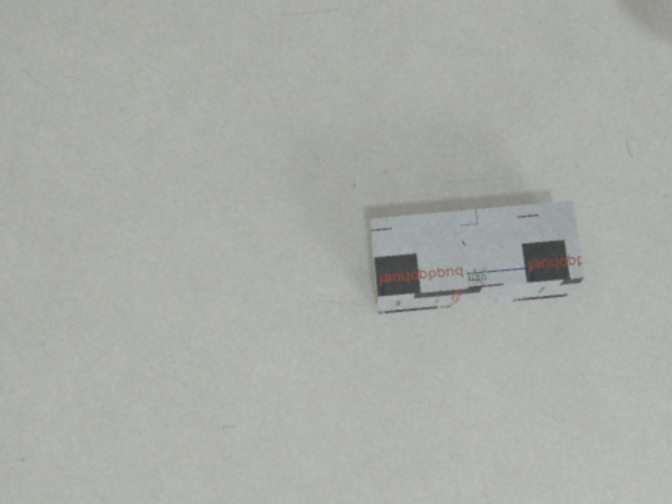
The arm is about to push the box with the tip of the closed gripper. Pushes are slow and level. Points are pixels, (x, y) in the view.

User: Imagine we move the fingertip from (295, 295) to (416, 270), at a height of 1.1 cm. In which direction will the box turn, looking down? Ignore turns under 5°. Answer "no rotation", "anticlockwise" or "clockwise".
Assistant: no rotation
